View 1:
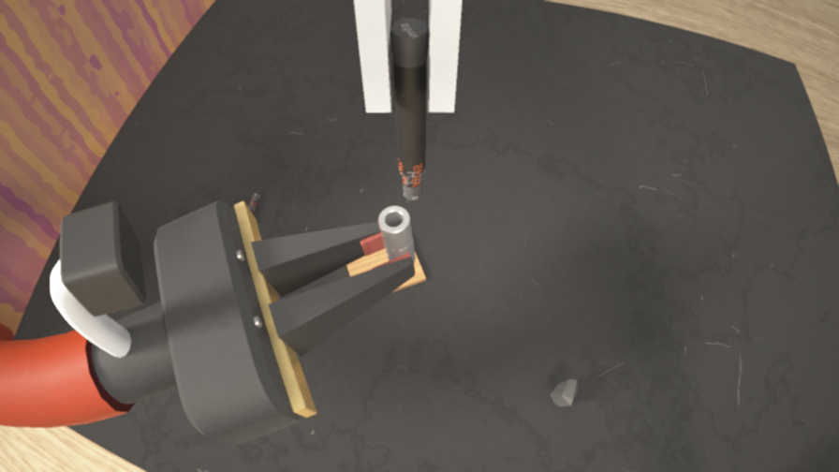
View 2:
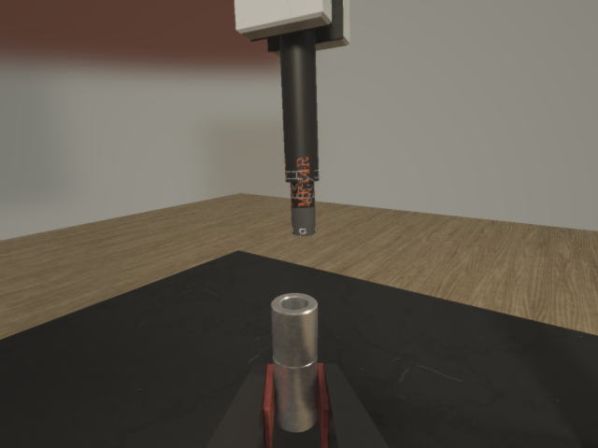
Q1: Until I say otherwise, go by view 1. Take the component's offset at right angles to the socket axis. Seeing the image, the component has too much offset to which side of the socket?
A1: The right

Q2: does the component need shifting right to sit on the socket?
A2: no

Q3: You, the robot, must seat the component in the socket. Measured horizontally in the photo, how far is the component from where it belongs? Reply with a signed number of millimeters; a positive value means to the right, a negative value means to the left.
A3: +9.2 mm

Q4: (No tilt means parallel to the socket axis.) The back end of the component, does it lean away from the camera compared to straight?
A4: Yes

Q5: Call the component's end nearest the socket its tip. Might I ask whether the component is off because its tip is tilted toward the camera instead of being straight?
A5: Yes

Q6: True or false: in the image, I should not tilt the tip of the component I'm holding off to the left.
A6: True

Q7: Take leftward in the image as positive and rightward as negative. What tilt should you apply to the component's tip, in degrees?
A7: -4°
